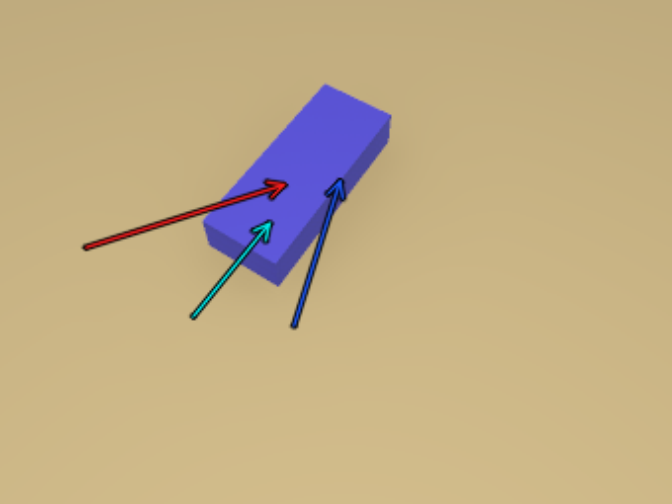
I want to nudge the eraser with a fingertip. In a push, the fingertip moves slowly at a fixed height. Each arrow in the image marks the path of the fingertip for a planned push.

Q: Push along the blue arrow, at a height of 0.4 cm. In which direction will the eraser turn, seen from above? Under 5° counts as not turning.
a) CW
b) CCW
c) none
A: c
